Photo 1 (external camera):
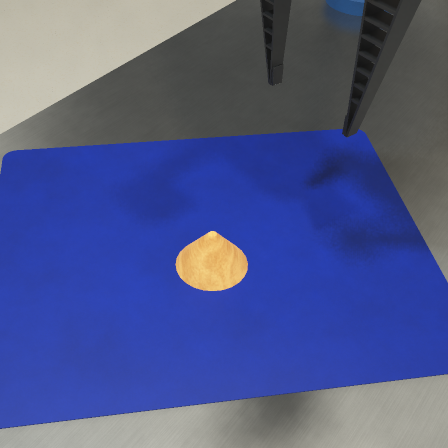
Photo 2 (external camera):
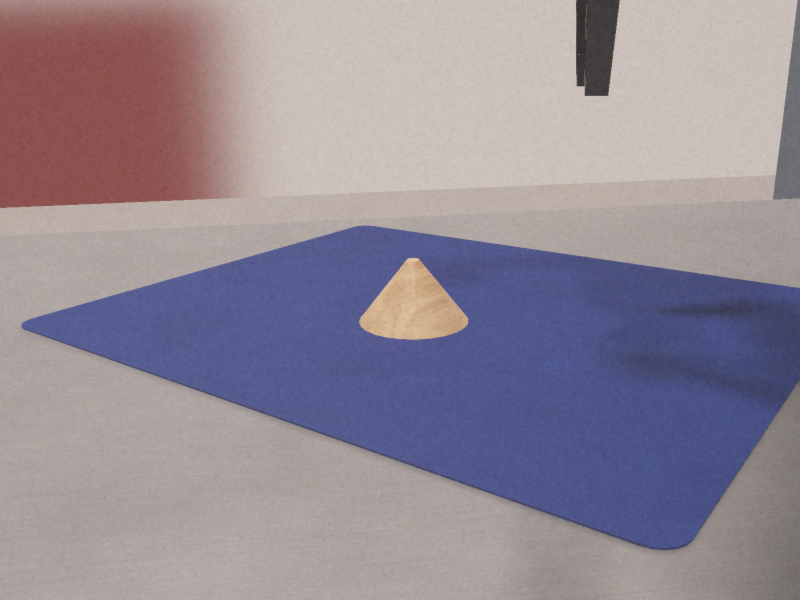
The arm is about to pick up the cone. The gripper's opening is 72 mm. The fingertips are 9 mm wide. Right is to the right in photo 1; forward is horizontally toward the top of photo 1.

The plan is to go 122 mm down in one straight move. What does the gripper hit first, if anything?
The table
